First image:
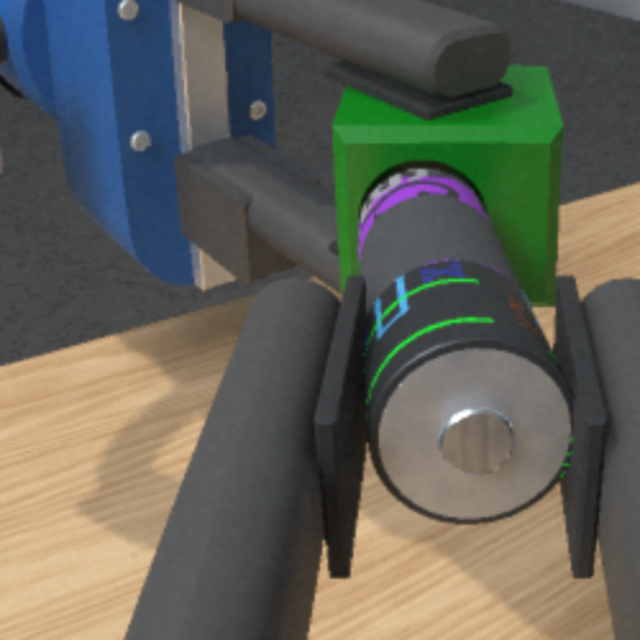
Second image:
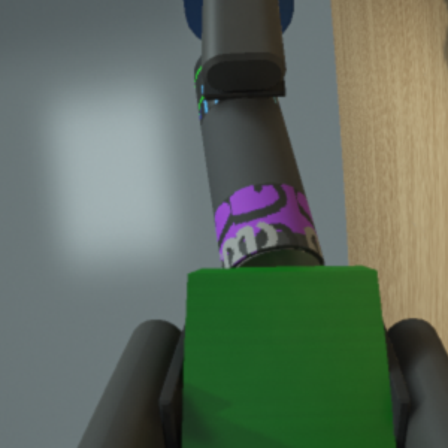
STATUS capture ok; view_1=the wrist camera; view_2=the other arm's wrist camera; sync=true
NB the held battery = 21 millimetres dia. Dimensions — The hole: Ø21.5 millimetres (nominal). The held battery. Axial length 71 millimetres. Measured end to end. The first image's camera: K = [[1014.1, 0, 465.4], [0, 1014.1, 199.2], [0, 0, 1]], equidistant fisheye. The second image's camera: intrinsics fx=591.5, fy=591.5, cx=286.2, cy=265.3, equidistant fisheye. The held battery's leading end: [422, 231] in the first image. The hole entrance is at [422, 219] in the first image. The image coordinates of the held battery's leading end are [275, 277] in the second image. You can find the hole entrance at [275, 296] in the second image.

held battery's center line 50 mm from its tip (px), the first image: [454, 355]
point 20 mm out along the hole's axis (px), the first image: [418, 276]
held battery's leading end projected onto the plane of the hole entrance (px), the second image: [276, 296]
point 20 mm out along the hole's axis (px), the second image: [273, 212]

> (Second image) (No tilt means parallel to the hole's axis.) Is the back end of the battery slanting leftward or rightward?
It slants leftward.

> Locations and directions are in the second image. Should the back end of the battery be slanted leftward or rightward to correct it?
It should be slanted rightward.

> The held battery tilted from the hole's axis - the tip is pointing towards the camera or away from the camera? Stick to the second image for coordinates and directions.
towards

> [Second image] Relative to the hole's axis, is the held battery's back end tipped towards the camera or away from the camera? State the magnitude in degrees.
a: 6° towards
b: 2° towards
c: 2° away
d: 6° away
d
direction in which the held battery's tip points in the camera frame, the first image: [-0.11, -0.26, 0.96]
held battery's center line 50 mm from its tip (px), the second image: [240, 116]
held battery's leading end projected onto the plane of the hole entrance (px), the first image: [423, 220]
